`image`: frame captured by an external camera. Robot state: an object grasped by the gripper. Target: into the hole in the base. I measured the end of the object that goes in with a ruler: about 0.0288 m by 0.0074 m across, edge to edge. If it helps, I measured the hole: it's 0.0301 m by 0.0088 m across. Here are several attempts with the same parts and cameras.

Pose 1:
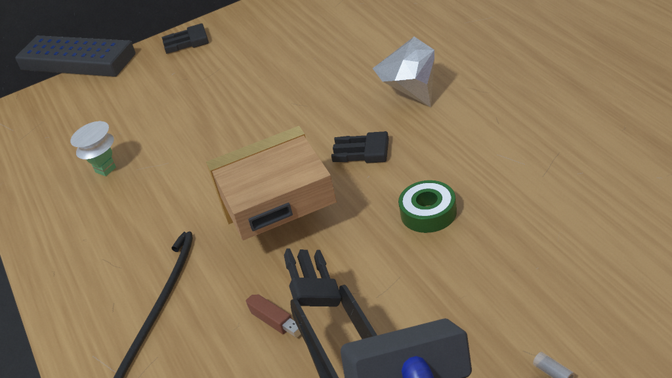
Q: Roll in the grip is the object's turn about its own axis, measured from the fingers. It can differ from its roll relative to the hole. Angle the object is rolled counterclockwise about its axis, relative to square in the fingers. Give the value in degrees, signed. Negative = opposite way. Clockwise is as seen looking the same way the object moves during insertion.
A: -16.9
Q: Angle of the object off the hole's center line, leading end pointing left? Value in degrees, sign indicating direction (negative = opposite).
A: -8.0
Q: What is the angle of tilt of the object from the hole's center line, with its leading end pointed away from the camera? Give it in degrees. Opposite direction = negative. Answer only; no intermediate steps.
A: -1.9
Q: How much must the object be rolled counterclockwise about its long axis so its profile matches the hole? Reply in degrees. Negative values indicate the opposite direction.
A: 27.6
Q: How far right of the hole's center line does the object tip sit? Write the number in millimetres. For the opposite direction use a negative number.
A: 7.2

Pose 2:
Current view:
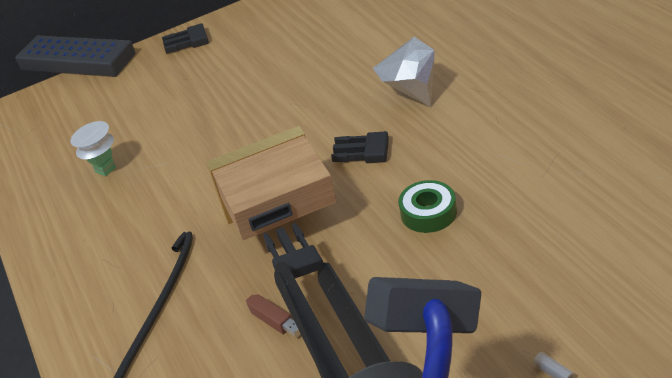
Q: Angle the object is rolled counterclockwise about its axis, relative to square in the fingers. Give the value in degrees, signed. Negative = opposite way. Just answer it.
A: 25.1
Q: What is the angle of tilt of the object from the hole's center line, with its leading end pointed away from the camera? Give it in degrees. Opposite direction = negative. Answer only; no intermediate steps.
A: 0.2
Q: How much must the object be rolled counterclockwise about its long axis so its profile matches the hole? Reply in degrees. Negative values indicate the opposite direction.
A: 5.1
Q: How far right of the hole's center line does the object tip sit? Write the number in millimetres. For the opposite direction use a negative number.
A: 0.7

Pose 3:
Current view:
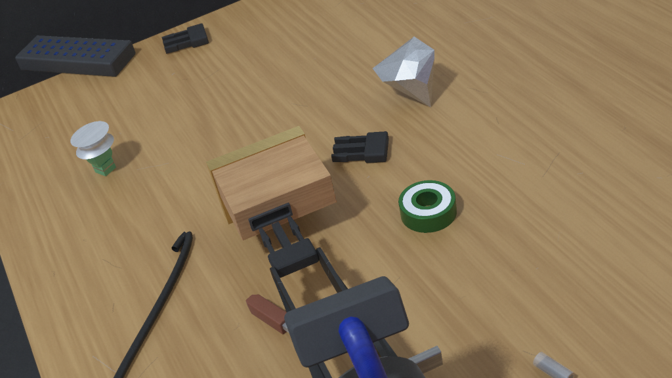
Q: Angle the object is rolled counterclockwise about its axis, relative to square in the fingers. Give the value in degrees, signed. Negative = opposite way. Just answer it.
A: 0.0
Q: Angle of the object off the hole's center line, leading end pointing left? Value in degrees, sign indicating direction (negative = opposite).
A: 0.0
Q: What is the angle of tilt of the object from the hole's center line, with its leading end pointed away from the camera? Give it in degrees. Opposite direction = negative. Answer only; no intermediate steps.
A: 0.0
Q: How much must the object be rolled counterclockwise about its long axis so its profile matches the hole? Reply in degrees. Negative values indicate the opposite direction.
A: 0.0
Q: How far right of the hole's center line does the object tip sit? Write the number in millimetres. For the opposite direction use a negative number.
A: 0.0

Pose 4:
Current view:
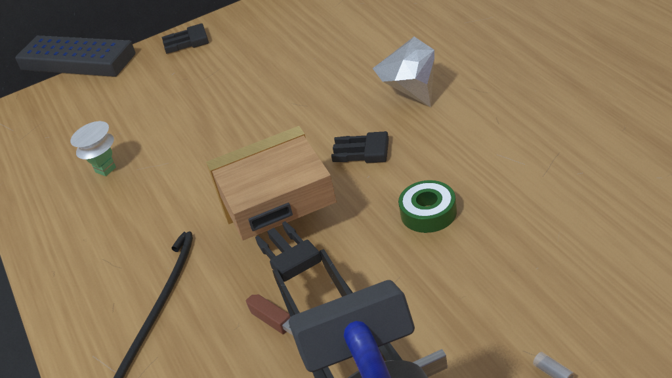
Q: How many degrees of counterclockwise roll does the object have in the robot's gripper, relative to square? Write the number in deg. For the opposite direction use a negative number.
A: 0.1
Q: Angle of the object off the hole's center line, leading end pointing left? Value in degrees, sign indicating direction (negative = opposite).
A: 8.8
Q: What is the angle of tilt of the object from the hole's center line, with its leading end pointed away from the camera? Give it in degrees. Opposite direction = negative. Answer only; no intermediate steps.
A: 0.3
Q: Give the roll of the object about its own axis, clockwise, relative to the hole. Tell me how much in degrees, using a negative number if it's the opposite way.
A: 0.0
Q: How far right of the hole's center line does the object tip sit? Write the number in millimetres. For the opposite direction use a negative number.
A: -5.2
